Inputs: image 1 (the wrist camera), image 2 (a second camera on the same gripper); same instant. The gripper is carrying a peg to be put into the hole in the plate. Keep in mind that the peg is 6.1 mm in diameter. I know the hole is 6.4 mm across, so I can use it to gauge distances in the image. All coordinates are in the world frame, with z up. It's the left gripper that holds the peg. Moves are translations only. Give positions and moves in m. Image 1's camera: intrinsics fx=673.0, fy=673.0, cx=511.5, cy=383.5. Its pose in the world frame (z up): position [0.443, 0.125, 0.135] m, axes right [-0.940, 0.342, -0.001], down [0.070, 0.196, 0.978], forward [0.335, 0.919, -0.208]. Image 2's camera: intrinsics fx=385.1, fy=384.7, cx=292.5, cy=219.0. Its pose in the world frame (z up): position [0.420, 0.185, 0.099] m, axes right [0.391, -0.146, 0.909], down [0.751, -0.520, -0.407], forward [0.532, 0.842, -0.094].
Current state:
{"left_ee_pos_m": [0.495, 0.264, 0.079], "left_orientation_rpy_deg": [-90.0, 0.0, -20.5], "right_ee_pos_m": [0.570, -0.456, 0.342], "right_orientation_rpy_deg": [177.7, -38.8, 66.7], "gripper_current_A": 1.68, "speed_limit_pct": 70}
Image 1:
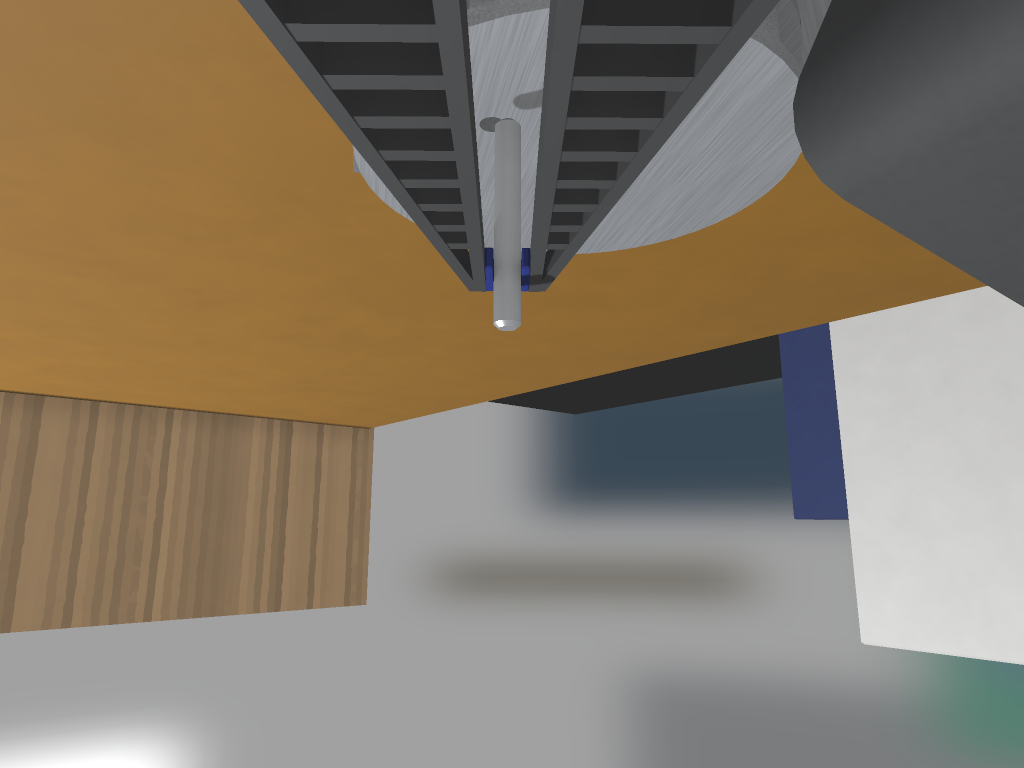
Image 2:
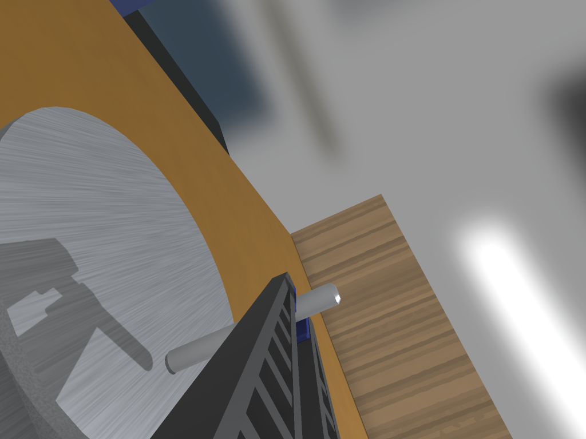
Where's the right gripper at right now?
[0.570, -0.456, 0.342]

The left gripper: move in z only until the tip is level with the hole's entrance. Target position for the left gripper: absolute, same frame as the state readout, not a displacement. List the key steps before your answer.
Now at [0.495, 0.264, 0.079]
Move by [0.000, 0.000, -0.005]
x: 0.495 + 0.000 = 0.495
y: 0.264 + 0.000 = 0.264
z: 0.079 - 0.005 = 0.074
Answer: [0.495, 0.264, 0.074]

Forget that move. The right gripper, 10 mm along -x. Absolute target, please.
[0.560, -0.456, 0.342]
